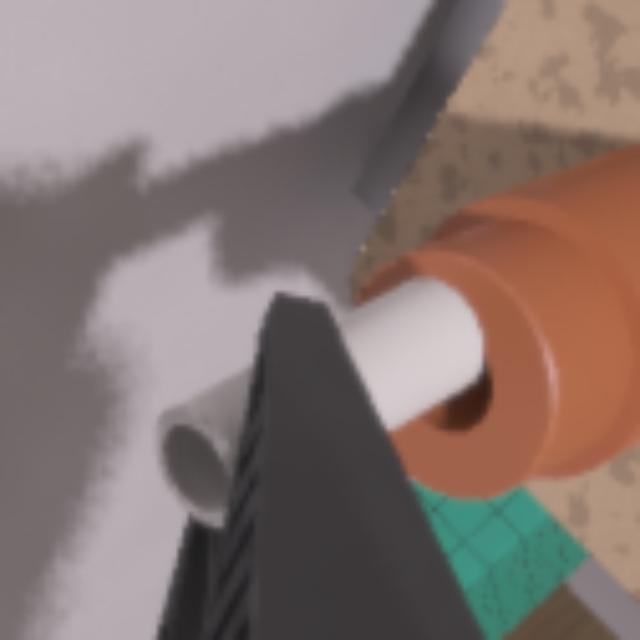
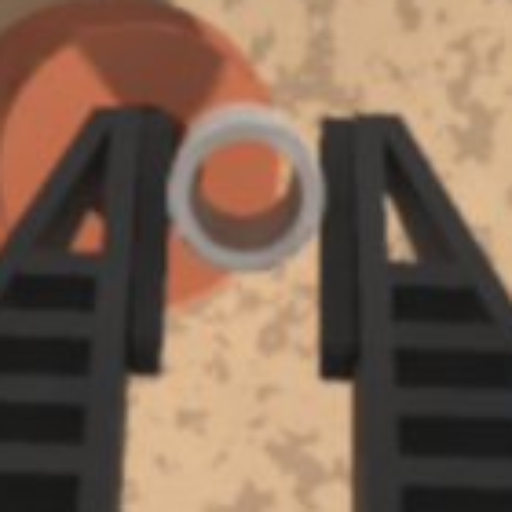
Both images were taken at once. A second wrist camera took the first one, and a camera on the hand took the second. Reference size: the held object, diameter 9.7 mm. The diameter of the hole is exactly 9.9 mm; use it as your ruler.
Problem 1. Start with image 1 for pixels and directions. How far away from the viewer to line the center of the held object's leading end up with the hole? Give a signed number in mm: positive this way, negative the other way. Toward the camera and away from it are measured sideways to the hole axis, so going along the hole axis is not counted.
6.1
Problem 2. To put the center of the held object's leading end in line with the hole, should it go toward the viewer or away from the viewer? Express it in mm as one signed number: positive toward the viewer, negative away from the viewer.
-6.1
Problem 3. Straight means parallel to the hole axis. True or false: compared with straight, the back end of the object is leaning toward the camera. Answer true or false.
false
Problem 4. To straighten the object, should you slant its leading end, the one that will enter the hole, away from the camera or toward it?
away
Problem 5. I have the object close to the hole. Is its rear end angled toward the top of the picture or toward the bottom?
Bottom
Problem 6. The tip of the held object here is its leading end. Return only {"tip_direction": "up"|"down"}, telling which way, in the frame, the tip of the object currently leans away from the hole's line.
{"tip_direction": "up"}
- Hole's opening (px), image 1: [444, 377]
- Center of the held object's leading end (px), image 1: [437, 334]
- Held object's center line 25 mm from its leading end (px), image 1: [217, 457]
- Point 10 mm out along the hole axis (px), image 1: [373, 411]
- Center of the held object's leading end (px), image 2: [243, 167]
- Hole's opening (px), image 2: [139, 168]
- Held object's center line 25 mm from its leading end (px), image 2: [245, 193]
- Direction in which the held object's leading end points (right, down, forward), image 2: [0.03, -0.07, 1.00]
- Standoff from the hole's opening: 5.9 mm
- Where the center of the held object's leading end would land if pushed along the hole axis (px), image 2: [230, 162]
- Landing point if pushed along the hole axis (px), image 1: [478, 315]
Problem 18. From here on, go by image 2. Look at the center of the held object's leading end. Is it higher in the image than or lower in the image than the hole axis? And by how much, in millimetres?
Higher, 0.4 mm
